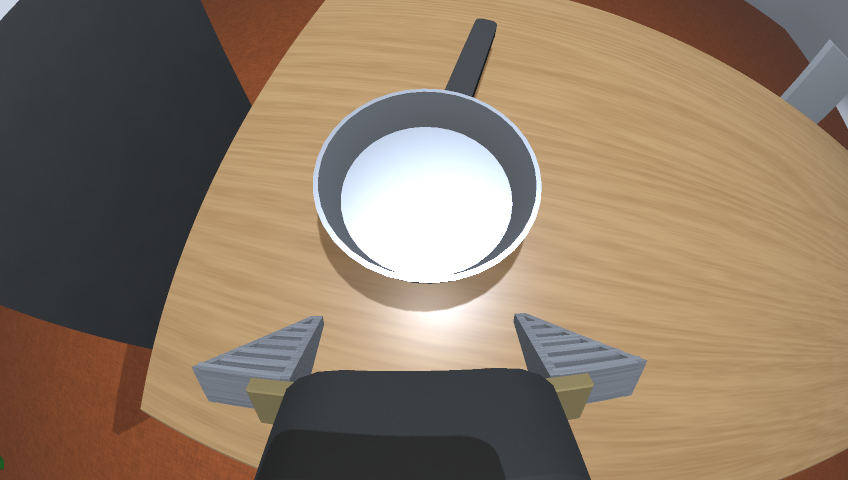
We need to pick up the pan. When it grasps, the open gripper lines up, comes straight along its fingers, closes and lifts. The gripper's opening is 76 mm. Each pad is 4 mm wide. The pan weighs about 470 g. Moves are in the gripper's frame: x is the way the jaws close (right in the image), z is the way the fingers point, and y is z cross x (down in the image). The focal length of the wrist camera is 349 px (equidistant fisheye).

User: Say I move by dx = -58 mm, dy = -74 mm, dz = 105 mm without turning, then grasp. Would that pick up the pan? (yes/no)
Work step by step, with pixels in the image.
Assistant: Open fingertips: (267, 120) and (383, 112)
Their height above the table: 66 mm
Way in: clear.
Between the pads: nothing. They close 41 mm to the side of it.
Answer: no
